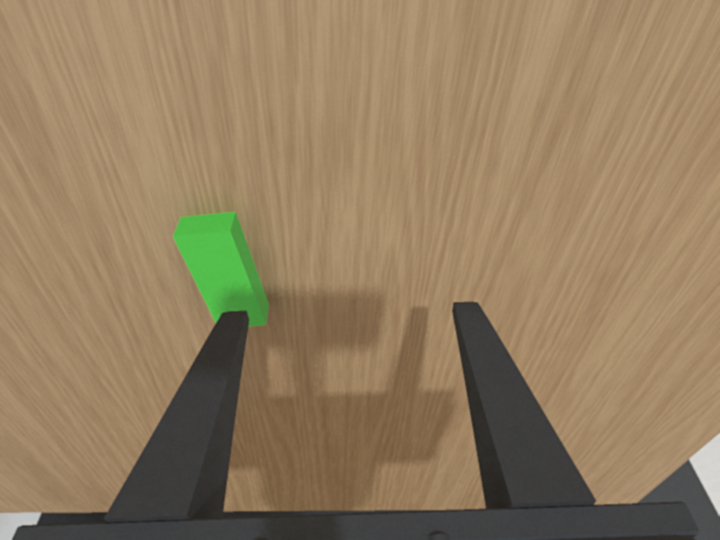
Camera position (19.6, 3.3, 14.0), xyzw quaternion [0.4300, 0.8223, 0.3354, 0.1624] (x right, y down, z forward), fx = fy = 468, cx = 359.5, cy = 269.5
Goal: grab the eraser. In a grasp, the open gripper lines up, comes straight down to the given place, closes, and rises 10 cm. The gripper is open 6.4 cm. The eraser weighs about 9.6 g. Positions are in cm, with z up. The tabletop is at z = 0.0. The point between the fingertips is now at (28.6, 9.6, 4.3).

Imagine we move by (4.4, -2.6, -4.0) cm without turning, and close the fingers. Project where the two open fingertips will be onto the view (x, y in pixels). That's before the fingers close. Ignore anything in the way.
(156, 276) and (314, 269)

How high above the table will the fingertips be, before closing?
0.3 cm

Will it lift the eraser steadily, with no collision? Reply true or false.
true

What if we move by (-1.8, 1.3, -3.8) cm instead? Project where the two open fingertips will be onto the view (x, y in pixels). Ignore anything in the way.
(317, 221) and (495, 214)

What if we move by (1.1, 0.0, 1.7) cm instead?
(223, 377) and (437, 369)
